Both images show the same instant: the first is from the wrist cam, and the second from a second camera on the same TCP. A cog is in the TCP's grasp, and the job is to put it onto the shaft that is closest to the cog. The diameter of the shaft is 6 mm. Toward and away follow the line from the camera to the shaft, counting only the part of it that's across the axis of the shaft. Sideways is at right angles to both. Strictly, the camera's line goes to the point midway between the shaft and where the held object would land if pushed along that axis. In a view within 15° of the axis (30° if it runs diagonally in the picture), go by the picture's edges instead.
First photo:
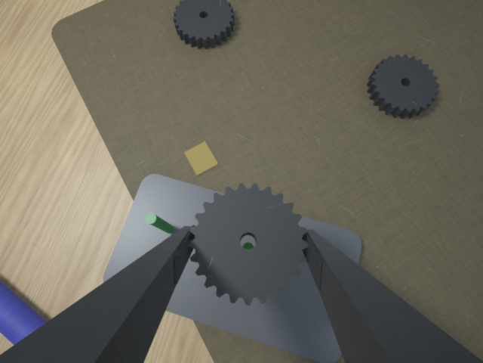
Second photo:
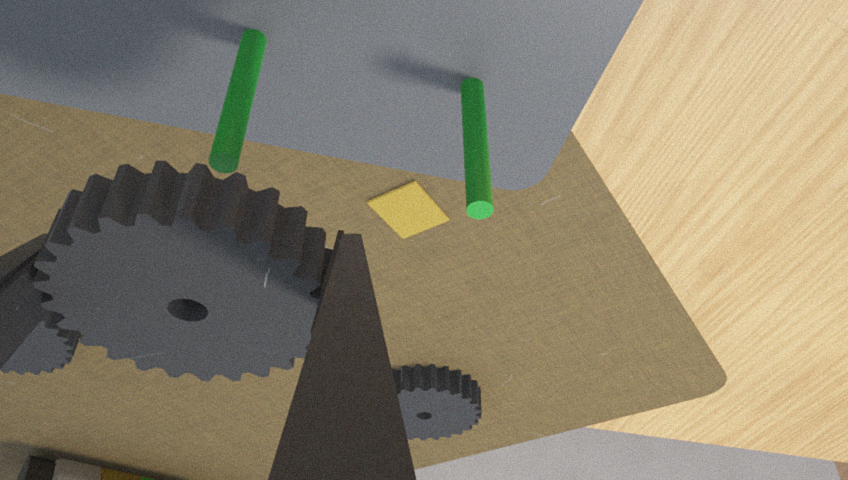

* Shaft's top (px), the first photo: (248, 248)
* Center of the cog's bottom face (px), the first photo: (248, 243)
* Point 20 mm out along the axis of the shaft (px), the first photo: (248, 244)
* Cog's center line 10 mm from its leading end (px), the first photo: (248, 241)
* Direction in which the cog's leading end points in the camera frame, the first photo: [0.01, 0.29, 0.96]
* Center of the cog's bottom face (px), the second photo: (200, 259)
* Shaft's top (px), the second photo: (223, 163)
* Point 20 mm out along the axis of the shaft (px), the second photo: (204, 238)
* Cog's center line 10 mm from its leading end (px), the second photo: (189, 304)
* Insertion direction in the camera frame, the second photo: [0.00, -0.77, 0.64]
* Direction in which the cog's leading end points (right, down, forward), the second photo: [0.01, -0.77, 0.64]
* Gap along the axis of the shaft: 24.5 mm
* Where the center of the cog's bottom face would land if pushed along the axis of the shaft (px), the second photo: (224, 164)
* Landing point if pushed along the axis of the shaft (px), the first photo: (247, 247)
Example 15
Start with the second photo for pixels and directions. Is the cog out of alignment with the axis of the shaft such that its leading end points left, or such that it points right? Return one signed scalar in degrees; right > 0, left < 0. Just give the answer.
0.3
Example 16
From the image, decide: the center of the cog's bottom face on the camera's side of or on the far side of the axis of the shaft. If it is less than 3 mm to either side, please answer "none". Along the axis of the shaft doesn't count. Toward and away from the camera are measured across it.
none
